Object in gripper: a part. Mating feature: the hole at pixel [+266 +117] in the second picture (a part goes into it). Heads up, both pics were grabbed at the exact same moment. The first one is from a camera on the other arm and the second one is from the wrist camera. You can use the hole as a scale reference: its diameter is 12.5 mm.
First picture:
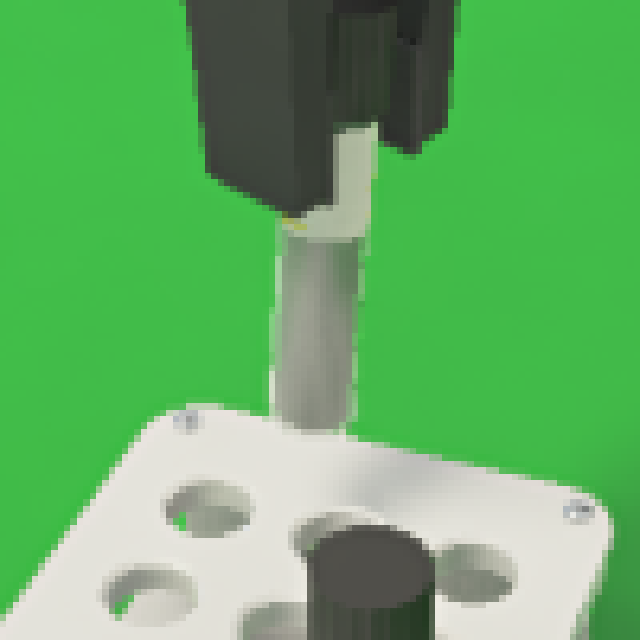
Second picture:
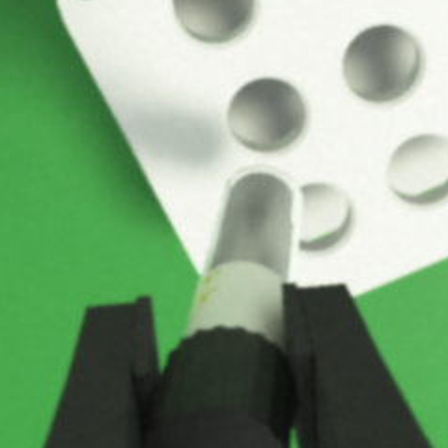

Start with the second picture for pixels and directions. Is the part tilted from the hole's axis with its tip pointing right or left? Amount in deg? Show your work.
Tip at (262, 198)
50 mm back along its center line: (225, 401)
If it were straight, that would be at (300, 382)
The difference has a component of 77.4 px left
At about 9.51 px/mm, that's 77.4 / 9.51 = 8.1 mm
Its tail end leans asin(8.1 / 50) = 9° that way, so its tip points right
Answer: Right, 9°
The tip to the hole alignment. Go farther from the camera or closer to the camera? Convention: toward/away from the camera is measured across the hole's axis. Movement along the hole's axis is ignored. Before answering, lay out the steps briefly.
The second picture: tip at (262, 198), hole at (266, 117)
The first picture: tip at (310, 420), hole at (339, 536)
Let g be the gap along the axis, d the offset away from the second picture's camera, and s the offset to the right in the second picture
s ≈ -3.5 mm
In the second picture it looks 11.2 mm out along the axis: 0.33 g + 0.94 d + 0.03 s = 11.2
In the first picture it looks 16.0 mm out along the axis: 0.75 g + 0.37 d - 0.55 s = 16.0
Solving: g = 15.5 mm, d = 6.6 mm
Answer: Closer
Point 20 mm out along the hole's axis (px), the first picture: (336, 424)
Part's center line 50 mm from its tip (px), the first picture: (334, 76)
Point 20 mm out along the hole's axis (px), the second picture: (278, 163)
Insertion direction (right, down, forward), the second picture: [-0.09, -0.44, 0.89]
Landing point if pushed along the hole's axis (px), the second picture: (254, 160)
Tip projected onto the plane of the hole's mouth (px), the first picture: (313, 506)
